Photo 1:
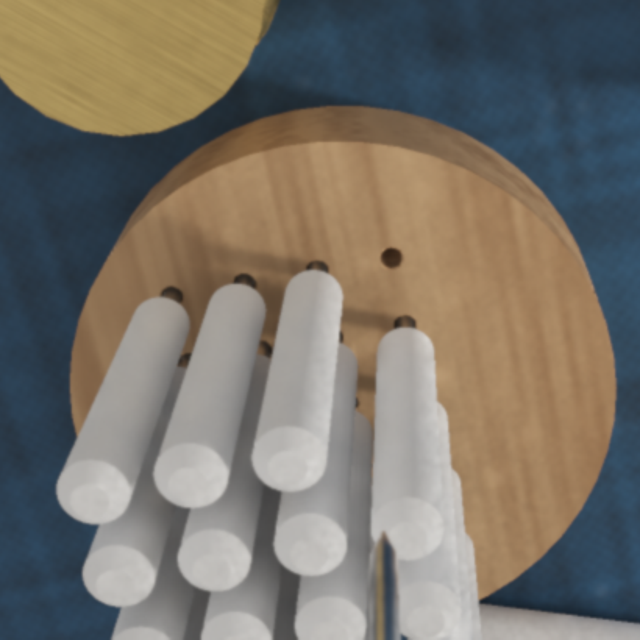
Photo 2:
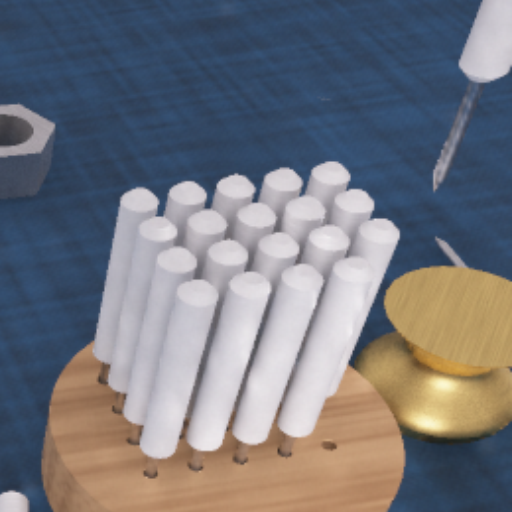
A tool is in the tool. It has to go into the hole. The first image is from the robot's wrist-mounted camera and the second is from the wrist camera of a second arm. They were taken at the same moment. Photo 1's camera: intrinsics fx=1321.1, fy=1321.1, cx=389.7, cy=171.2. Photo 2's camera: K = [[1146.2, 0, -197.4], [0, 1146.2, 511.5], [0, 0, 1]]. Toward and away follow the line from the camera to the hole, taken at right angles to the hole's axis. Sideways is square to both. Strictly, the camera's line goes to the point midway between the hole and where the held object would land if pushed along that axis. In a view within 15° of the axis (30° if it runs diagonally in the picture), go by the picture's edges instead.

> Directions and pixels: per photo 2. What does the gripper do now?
It's lined up and straight, so slide it straight in.
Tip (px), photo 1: (383, 532)
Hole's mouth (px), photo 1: (391, 258)
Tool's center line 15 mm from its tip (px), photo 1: (384, 631)
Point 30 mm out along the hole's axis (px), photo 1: (390, 343)
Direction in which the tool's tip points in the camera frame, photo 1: [-0.01, -0.34, 0.94]
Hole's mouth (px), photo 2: (329, 444)
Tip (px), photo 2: (434, 191)
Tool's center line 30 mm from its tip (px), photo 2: (489, 51)
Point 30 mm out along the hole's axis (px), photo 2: (367, 354)
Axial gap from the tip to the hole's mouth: 73 mm
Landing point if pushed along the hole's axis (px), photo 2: (327, 443)
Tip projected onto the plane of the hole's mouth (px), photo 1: (388, 259)
